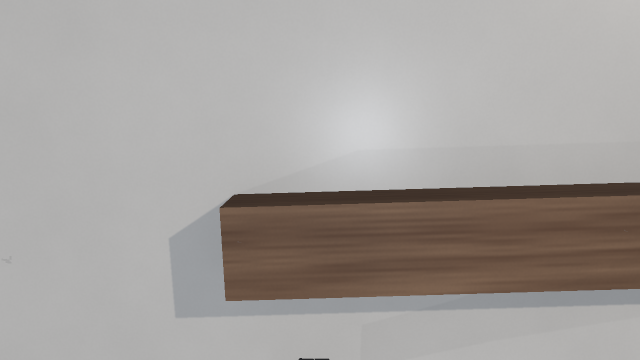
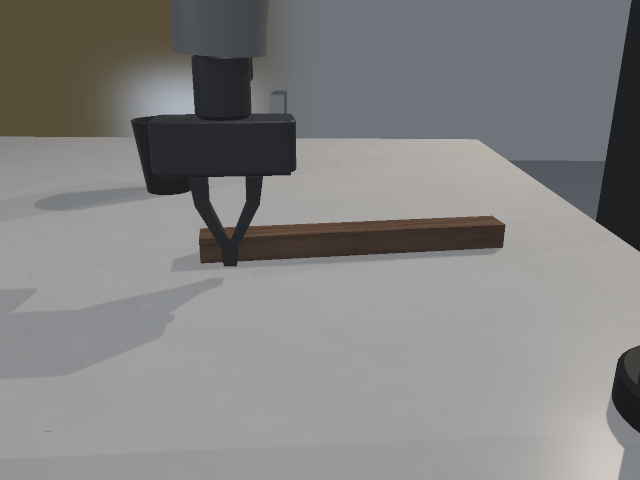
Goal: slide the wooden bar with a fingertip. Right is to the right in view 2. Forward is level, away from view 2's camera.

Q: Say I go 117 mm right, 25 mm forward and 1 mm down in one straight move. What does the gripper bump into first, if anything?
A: Nothing
